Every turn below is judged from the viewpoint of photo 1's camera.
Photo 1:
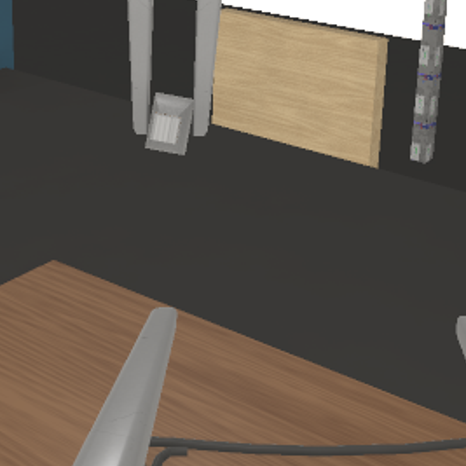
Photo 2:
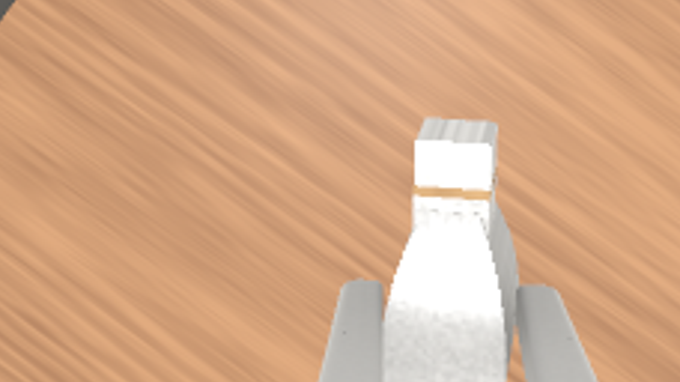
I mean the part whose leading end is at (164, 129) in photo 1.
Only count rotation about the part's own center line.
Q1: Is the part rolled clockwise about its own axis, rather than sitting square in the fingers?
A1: yes
